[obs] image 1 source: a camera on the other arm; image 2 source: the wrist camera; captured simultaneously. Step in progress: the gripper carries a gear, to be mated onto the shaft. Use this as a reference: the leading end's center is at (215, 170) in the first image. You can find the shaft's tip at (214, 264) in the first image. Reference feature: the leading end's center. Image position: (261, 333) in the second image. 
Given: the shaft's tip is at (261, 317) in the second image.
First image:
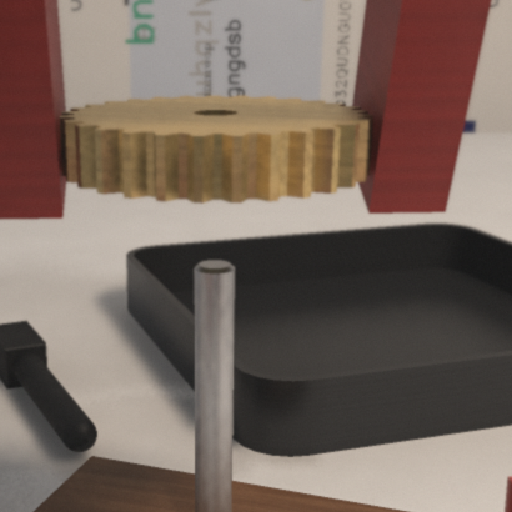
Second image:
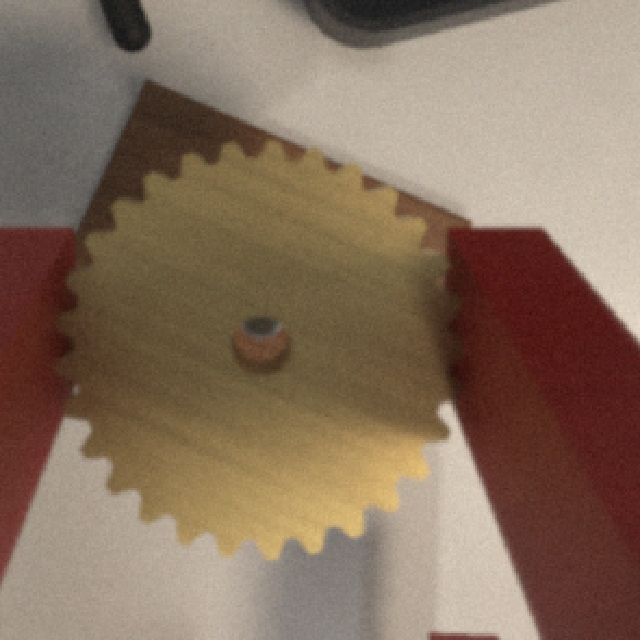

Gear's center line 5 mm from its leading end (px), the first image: (215, 138)
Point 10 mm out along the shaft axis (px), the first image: (215, 203)
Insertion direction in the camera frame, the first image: [0.01, 0.94, 0.35]
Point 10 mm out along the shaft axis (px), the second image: (261, 327)
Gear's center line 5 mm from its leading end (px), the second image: (261, 340)
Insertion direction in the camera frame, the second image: [0.00, 0.09, 1.00]
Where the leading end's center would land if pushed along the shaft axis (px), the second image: (261, 316)
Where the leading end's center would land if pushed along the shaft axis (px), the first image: (214, 264)
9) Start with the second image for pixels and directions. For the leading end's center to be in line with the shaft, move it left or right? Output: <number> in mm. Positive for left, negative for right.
0.0
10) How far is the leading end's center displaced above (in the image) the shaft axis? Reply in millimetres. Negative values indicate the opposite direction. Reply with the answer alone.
0.1
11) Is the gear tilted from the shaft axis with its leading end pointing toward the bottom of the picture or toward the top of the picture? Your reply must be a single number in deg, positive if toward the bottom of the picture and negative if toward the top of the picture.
-0.7
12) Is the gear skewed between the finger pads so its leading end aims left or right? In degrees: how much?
0.0°
